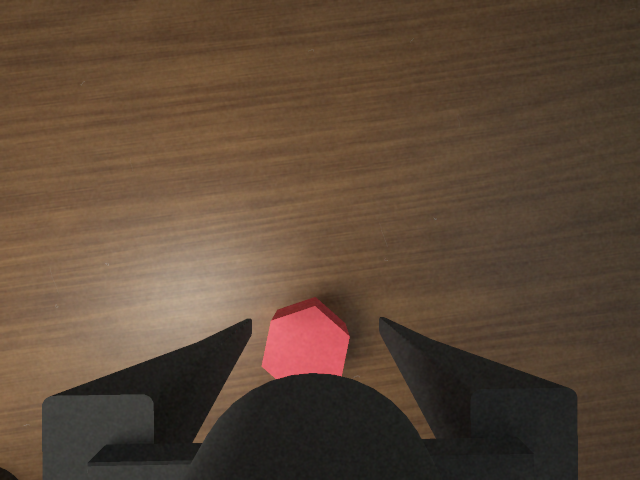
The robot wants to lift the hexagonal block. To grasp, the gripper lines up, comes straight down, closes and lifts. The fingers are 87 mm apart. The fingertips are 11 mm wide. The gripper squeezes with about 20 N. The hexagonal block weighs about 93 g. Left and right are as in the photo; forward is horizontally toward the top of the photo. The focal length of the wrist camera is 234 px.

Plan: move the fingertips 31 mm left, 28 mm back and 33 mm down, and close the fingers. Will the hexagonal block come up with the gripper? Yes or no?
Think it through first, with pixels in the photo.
Open fingertips: (224, 345) and (330, 344)
Their height above the table: 21 mm
Way in: a finger hits the hexagonal block at (331, 343).
Answer: No
